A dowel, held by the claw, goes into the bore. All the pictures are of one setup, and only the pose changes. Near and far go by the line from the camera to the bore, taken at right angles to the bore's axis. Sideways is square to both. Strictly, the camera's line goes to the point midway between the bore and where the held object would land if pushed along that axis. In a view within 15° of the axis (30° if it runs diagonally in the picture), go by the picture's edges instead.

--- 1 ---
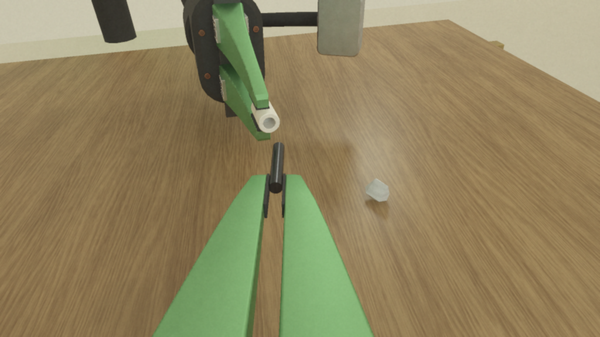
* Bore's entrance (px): [269, 123]
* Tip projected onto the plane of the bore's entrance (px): [271, 133]
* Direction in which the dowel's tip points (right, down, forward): [-0.01, -0.52, 0.86]

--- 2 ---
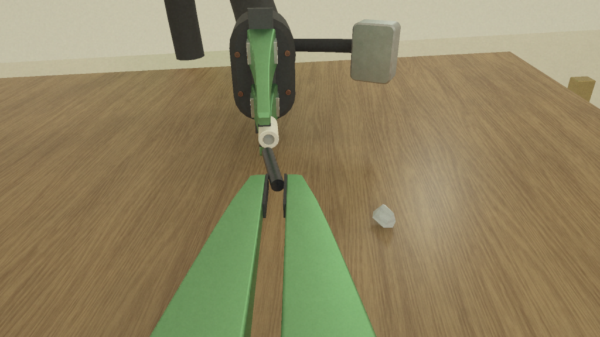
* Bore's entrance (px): [268, 139]
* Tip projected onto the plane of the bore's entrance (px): [267, 132]
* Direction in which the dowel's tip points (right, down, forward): [-0.19, -0.41, 0.89]

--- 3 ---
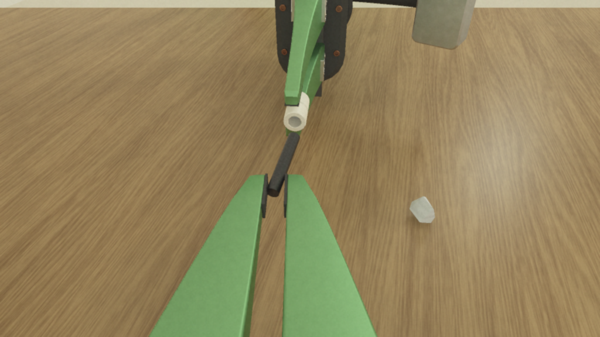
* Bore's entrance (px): [294, 122]
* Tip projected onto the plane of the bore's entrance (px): [296, 126]
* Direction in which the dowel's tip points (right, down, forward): [0.25, -0.72, 0.65]

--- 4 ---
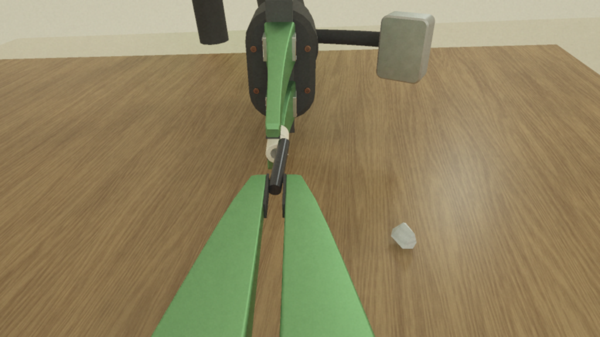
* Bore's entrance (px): [276, 154]
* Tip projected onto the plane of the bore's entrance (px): [284, 142]
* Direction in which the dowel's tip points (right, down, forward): [0.08, -0.60, 0.79]

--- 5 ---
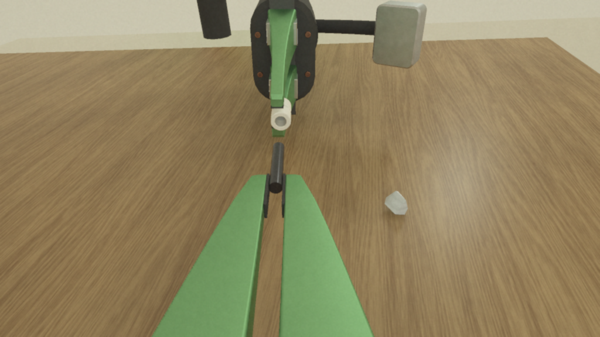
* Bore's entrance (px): [280, 121]
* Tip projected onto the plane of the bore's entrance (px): [280, 121]
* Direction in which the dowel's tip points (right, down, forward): [-0.01, -0.52, 0.86]

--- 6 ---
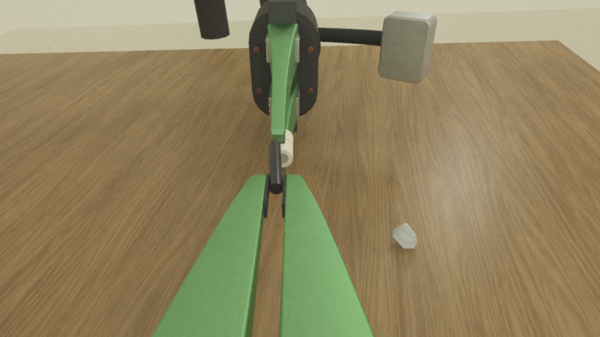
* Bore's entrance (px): [281, 158]
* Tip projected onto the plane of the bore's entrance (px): [274, 142]
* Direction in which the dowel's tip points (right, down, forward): [-0.08, -0.56, 0.83]
